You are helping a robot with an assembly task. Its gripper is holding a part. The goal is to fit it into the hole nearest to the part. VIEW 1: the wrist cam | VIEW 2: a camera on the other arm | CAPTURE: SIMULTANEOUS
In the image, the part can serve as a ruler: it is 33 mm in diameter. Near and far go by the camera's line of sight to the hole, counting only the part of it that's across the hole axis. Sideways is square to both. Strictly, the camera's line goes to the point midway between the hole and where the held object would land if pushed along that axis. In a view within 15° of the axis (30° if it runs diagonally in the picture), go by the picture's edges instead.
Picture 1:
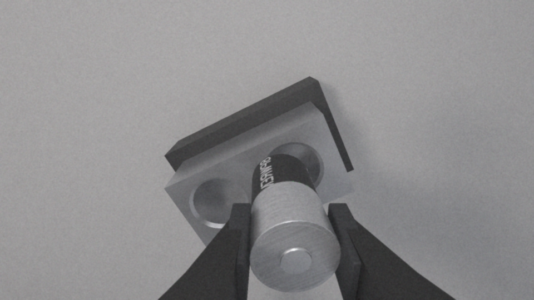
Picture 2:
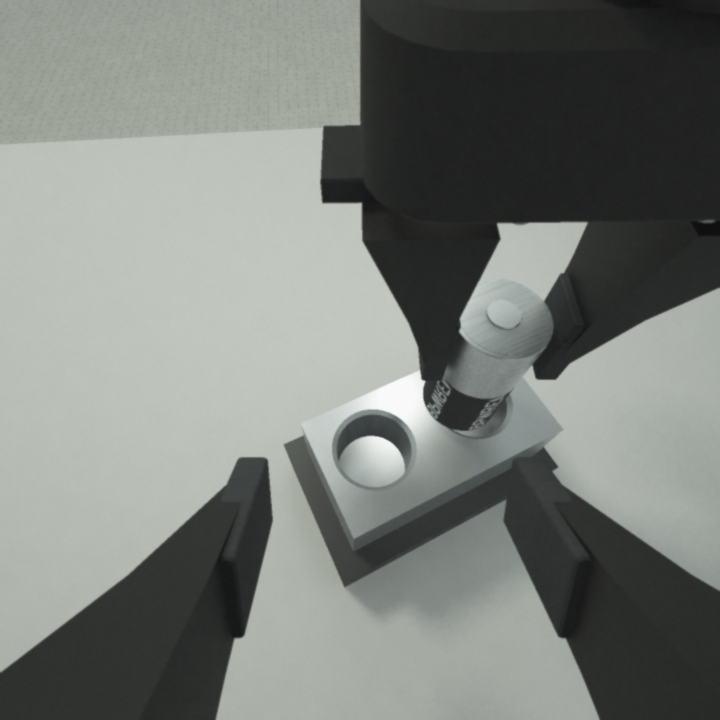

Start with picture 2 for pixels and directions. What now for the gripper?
Shift the part 6.2 mm right and 5.7 mm farther from the camera. Then push it straight in.
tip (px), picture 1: (280, 180)
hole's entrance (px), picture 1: (293, 171)
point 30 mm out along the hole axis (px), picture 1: (300, 197)
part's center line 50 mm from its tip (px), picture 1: (291, 238)
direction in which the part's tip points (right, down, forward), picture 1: [-0.04, -0.36, 0.93]
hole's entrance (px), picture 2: (472, 401)
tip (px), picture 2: (458, 396)
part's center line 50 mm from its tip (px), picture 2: (492, 334)
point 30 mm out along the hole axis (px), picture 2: (490, 369)
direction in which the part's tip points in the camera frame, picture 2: [-0.02, 0.49, 0.87]
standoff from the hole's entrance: 8.1 mm
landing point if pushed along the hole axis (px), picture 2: (455, 404)
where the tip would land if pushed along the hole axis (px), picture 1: (279, 173)
